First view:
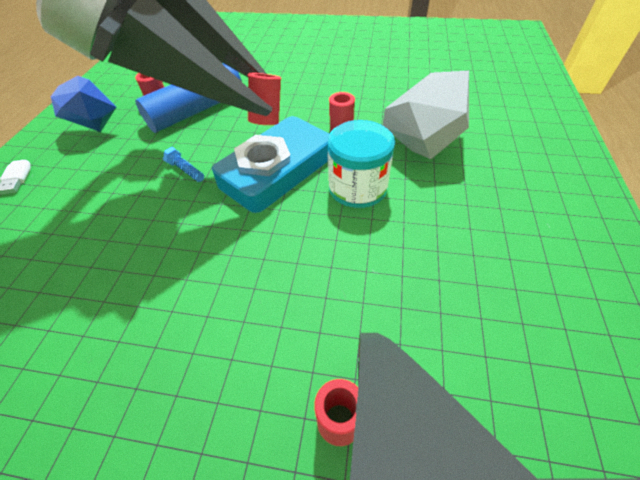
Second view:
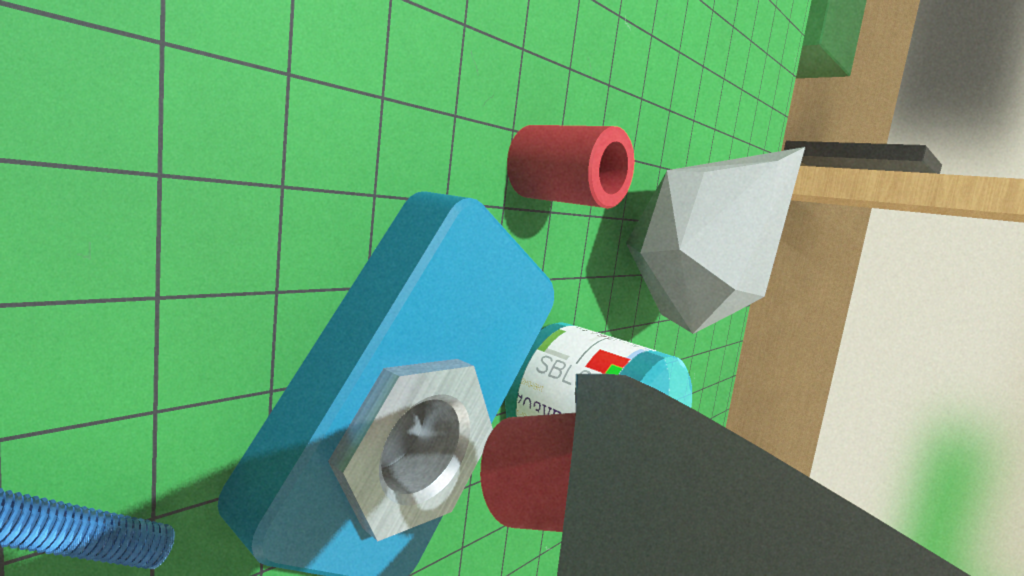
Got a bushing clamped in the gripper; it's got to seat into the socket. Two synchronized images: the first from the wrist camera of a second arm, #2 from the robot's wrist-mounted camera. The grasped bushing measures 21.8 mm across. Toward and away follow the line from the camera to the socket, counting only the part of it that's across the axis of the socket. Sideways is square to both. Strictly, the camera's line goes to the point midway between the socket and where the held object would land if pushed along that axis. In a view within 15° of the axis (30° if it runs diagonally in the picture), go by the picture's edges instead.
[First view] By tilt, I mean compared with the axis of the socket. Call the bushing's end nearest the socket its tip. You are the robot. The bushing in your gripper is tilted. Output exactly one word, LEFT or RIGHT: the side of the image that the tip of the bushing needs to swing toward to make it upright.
RIGHT

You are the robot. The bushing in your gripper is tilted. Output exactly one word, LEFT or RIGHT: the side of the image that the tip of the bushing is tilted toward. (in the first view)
LEFT

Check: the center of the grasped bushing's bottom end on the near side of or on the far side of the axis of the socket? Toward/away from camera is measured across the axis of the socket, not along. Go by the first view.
Far side

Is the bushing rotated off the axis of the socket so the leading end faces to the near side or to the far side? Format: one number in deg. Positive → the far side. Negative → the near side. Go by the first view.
-20

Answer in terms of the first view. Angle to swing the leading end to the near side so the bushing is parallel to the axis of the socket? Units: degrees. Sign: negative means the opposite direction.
-20

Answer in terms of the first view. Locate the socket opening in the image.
(261, 151)

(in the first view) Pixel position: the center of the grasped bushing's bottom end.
(263, 121)

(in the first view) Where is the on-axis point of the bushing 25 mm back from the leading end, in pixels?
(264, 83)

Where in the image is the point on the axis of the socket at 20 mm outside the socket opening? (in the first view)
(257, 128)

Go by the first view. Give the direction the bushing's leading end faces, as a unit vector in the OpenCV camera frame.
[-0.11, 0.86, 0.49]

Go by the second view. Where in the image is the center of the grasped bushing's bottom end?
(516, 470)

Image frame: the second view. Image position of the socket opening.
(427, 449)

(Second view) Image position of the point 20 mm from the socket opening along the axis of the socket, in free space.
(489, 487)

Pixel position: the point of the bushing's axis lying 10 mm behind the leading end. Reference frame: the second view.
(555, 471)

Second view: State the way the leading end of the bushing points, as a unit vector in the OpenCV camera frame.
[-0.77, 0.20, 0.61]

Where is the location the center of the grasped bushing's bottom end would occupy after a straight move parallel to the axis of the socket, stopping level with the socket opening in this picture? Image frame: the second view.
(443, 429)

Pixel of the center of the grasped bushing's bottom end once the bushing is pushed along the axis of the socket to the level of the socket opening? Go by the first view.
(268, 148)

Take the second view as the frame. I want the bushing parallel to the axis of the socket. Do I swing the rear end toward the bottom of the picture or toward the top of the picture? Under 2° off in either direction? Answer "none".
Down

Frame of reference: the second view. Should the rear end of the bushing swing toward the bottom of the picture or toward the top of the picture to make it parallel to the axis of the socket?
Down
